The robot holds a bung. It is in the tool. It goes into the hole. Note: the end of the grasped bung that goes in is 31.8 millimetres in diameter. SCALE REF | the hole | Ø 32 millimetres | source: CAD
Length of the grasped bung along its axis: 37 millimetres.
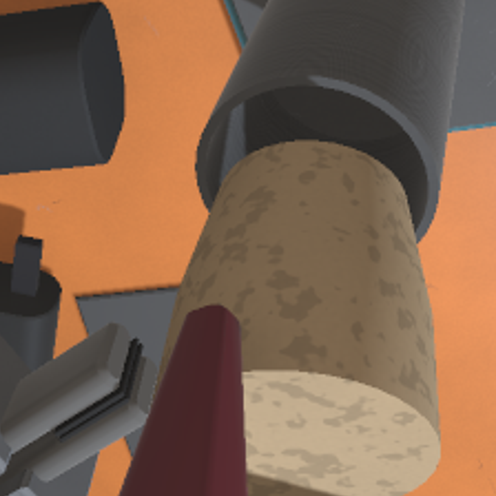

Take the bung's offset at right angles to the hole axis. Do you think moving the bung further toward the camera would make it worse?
Yes
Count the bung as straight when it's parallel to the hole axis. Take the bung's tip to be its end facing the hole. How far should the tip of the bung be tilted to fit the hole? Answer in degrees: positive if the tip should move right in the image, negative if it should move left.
+9°
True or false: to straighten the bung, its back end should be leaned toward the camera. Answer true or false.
true
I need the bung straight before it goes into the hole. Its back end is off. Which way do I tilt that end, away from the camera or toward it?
Toward the camera.
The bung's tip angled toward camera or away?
toward
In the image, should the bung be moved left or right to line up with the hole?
Left
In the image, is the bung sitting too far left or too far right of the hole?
Right
